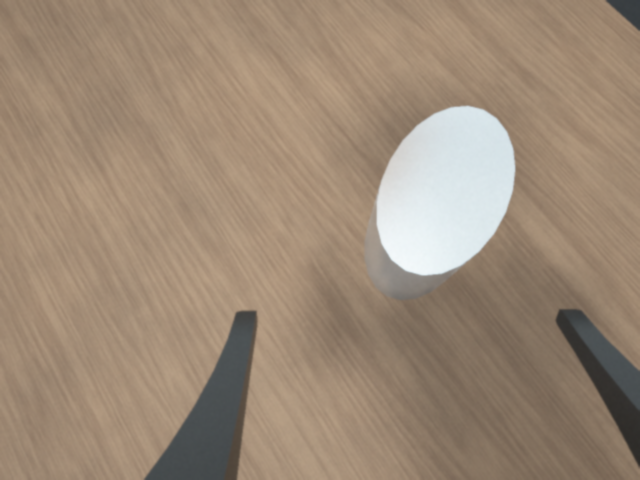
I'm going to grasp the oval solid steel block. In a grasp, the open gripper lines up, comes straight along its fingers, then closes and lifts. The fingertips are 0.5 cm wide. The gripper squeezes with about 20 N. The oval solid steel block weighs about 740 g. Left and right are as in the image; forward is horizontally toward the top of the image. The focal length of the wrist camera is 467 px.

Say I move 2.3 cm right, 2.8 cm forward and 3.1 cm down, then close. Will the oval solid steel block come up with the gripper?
No

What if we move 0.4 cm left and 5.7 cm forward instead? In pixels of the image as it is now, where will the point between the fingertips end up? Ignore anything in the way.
(381, 115)

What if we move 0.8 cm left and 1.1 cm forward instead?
(373, 272)

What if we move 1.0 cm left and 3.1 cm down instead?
(358, 331)
